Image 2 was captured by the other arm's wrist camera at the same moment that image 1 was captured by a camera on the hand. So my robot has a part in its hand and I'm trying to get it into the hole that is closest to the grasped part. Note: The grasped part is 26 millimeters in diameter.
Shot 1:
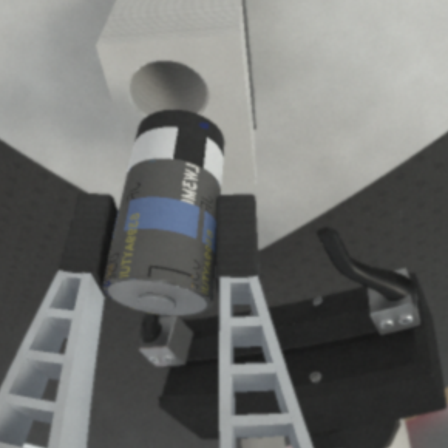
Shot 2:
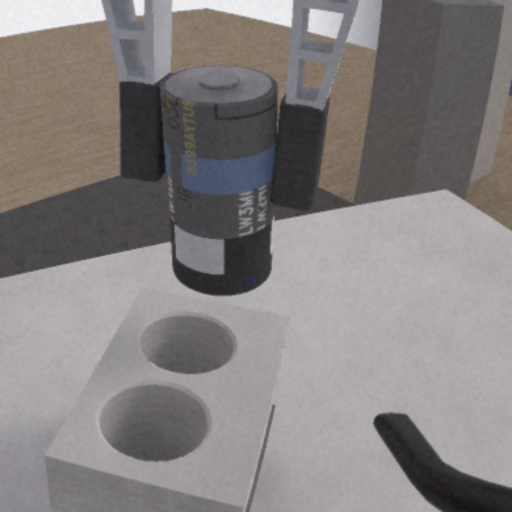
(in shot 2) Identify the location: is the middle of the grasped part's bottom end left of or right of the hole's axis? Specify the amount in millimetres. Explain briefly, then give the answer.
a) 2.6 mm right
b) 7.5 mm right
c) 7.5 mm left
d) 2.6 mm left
Tip at [222, 265], hole at [187, 340]
Gap along the axis ≈ 24.6 mm
Pushed straight in, it lands at [214, 340]
Its miss has a component of 26.6 px right
Scale that way ≈ 3.55 px/mm
Offset = 26.6 / 3.55 = 7.5 mm
Final answer: b
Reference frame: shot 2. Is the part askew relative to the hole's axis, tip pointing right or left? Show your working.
Tip at [222, 265]
50 mm back along its center line: [218, 83]
If it were straight, that would be at [236, 77]
The difference has a component of 18.1 px left
At about 4.5 px/mm, that's 18.1 / 4.5 = 4.0 mm
Its rear end leans asin(4.0 / 50) = 5° that way, so its tip points right
Final answer: right
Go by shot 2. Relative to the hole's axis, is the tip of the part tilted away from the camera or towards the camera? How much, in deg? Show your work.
If it were straight, the part would be seen about 59° from end-on
It's seen about 53° from end-on
Its rear end leans 59 - 53 = 6° towards the camera, so its tip points away from the camera
Final answer: 6° away
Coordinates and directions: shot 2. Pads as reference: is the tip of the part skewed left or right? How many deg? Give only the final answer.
3° right
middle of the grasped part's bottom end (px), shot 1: [180, 138]
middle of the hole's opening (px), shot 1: [167, 94]
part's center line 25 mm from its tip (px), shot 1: [169, 211]
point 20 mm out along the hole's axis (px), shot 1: [160, 135]
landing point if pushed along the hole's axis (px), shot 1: [187, 86]
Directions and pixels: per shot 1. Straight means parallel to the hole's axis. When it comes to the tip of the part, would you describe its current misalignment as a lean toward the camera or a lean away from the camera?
Toward
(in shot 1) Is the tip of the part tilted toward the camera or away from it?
toward
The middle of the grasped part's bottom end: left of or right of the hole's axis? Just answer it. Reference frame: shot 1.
right
